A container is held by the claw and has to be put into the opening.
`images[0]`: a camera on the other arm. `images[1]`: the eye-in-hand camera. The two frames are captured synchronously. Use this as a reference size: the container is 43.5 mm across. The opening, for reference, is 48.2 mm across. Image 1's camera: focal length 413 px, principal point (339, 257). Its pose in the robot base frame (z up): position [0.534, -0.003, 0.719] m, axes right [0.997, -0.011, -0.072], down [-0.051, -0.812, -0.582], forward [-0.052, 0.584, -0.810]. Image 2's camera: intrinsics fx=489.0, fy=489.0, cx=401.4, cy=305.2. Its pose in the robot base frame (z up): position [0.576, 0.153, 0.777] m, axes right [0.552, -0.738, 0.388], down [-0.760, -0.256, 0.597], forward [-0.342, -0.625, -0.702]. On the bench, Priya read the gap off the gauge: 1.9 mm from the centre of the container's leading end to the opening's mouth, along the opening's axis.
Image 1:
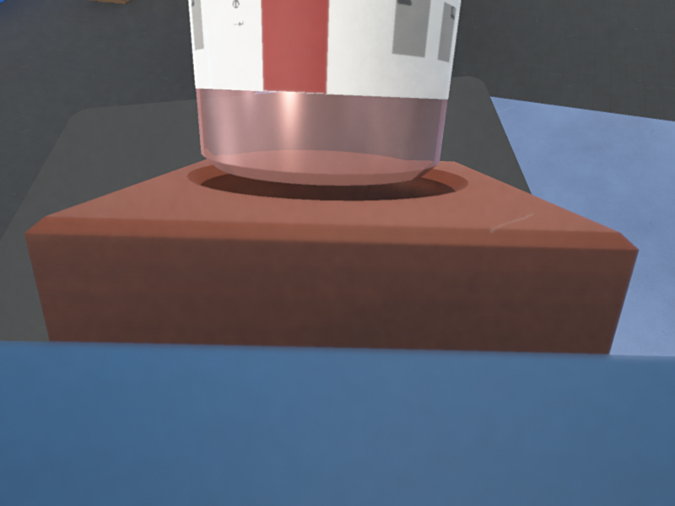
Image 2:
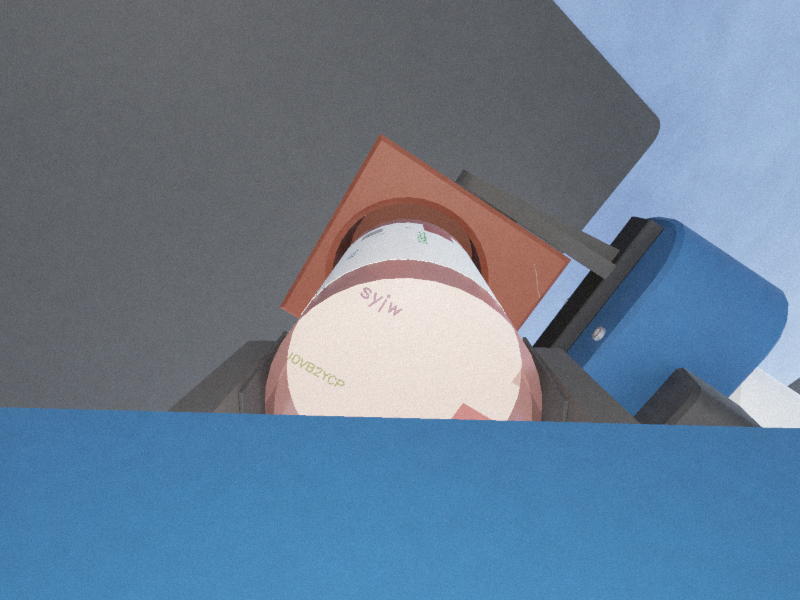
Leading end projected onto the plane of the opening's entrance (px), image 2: (406, 286)
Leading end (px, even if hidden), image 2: (405, 287)
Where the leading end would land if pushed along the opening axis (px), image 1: (321, 174)
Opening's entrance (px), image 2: (406, 280)
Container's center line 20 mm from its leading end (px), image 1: (325, 46)
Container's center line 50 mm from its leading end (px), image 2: (404, 343)
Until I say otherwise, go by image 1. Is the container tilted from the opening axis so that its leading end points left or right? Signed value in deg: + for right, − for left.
-1
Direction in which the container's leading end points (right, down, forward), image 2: [0.01, -0.28, 0.96]
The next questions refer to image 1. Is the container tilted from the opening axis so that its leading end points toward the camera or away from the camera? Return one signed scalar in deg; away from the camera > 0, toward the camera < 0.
2
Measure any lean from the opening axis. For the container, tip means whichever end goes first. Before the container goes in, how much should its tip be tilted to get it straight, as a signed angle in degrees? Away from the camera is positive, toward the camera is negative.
-2°
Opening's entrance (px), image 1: (329, 173)
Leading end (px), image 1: (321, 163)
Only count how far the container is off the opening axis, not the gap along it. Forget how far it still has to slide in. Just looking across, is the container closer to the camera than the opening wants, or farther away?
closer
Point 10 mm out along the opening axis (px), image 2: (404, 288)
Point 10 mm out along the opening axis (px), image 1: (330, 119)
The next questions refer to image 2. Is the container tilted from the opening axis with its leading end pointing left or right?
Left
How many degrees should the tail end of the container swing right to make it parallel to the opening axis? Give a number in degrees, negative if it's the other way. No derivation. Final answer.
-2
